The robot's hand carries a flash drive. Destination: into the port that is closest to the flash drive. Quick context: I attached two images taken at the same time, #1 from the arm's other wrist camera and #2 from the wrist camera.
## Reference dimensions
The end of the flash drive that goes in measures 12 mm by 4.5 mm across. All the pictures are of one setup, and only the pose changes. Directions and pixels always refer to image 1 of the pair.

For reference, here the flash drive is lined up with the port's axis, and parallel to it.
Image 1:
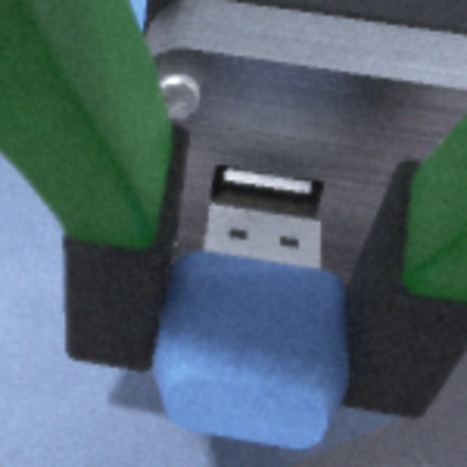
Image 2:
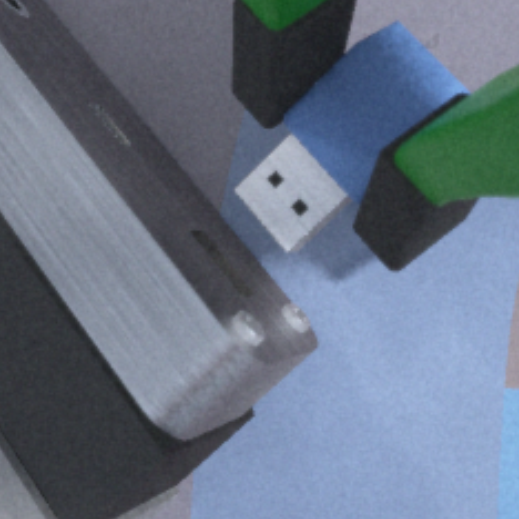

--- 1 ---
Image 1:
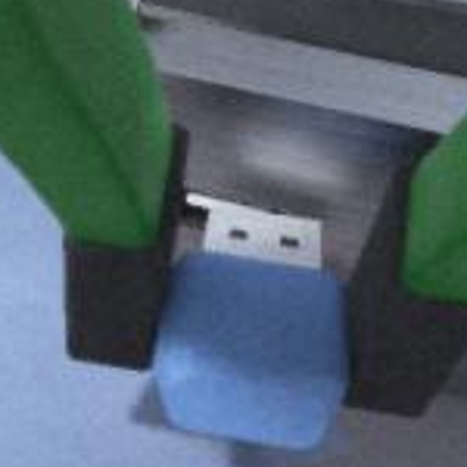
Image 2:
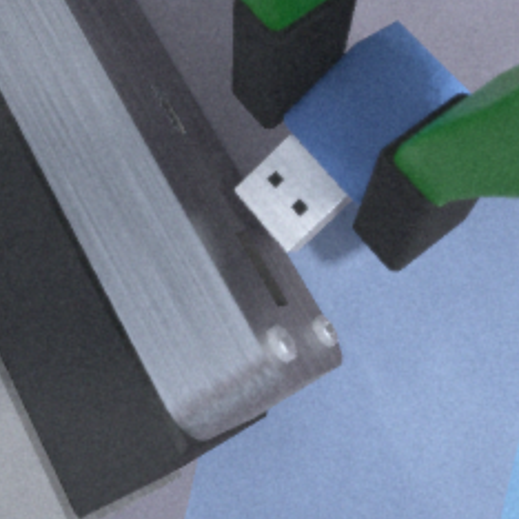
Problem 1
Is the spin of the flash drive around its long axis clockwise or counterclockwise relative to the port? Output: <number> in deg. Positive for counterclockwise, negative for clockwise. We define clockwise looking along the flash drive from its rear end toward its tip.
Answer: 0.0
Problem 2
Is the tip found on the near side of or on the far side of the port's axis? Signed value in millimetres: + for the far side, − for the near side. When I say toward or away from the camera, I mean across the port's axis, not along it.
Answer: -3.3
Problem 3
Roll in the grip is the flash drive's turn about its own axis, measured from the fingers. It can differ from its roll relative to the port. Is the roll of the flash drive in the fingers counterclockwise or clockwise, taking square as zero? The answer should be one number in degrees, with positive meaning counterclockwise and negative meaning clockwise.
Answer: 0.0
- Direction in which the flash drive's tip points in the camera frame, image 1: [0.17, -0.57, 0.81]

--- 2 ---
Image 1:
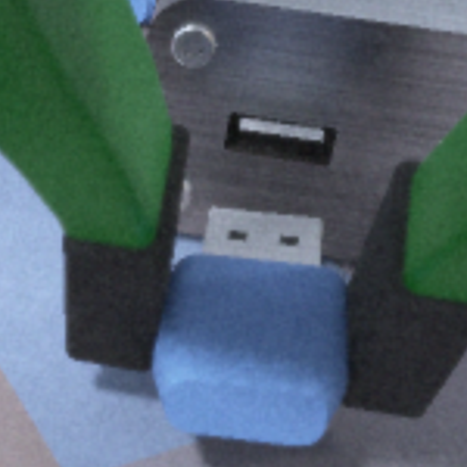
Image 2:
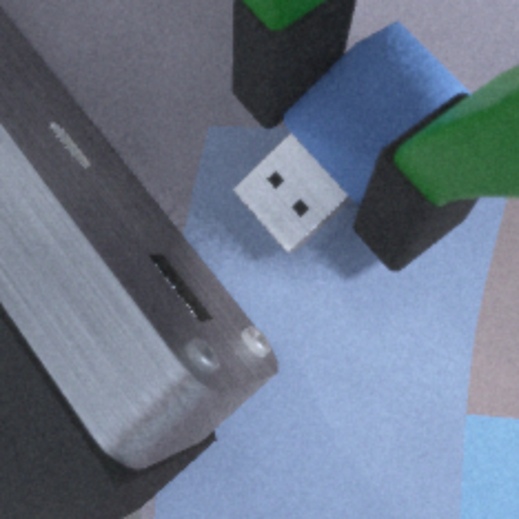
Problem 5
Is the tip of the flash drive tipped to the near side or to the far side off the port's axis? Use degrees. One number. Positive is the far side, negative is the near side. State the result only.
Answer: 0.0
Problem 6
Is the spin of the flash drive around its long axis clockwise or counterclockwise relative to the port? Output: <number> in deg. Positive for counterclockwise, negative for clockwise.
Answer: 3.9
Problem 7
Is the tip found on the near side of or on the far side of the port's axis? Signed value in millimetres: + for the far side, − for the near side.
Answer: 3.7
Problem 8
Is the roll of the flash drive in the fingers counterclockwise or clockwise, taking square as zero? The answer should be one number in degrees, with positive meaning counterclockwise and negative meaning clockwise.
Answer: 3.9
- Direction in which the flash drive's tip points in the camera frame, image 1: [0.18, -0.56, 0.81]
